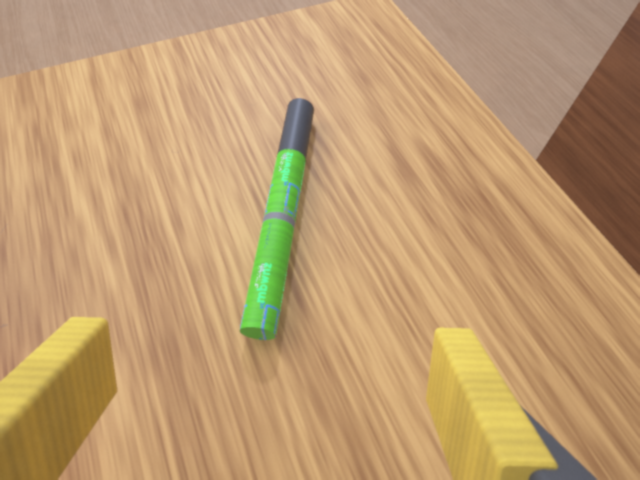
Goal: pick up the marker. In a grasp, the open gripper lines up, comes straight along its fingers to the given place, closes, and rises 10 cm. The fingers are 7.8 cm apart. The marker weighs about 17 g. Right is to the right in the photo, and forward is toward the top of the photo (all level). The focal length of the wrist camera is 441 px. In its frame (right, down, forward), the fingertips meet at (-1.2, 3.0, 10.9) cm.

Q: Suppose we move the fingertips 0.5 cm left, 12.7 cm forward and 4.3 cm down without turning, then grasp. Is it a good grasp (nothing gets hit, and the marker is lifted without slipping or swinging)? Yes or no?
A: No

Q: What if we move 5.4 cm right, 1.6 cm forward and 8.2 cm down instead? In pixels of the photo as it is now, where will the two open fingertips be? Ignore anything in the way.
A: (322, 376) and (504, 382)
